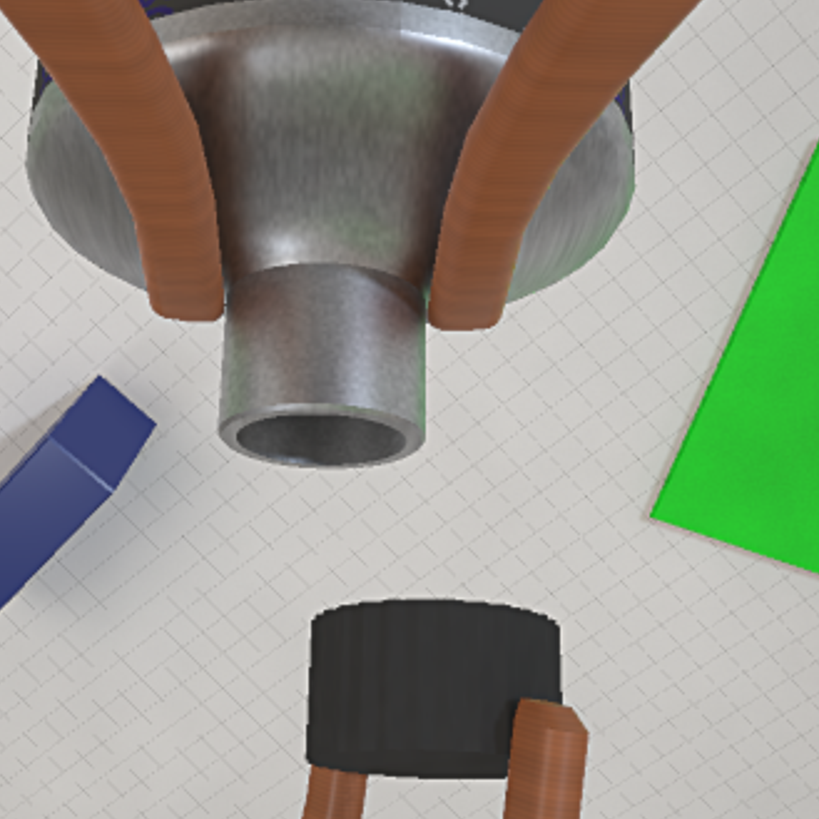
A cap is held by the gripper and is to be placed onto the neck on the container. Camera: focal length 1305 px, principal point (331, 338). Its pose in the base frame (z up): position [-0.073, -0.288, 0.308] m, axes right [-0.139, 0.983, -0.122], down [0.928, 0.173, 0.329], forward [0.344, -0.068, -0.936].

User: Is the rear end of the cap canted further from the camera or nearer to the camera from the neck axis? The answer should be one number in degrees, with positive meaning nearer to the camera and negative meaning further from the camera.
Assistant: 2
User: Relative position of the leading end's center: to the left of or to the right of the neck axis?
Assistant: Right
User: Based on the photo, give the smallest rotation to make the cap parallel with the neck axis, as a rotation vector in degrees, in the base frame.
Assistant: [-1, 2, 0]
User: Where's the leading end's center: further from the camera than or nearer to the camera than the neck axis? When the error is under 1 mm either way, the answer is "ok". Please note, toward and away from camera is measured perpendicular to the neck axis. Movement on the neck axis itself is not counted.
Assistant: Further
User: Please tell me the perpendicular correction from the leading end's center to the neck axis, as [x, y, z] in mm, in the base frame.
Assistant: [-11.8, -13.1, 16.4]
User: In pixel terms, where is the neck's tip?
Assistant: (321, 441)
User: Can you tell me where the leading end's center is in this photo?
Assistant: (434, 626)
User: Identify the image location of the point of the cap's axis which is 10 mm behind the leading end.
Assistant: (434, 716)
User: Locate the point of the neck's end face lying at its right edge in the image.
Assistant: (421, 443)
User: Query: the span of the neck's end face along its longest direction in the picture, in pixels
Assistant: 200 px
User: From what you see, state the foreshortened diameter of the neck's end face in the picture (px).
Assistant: 60 px
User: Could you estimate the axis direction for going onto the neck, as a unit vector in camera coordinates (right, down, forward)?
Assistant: [0.03, -0.93, 0.37]
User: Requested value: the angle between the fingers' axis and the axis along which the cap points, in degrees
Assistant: 15°
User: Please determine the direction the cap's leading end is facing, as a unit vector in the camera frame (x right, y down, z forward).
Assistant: [0.04, -0.91, 0.41]
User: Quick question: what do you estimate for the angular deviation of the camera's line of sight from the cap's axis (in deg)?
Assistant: 78°
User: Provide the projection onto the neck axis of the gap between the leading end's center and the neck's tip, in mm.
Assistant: 15.4 mm
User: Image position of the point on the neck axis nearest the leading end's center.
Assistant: (316, 588)
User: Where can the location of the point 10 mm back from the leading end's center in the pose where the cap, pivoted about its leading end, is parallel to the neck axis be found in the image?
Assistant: (434, 717)
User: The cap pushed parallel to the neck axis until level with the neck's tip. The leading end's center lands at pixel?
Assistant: (434, 494)
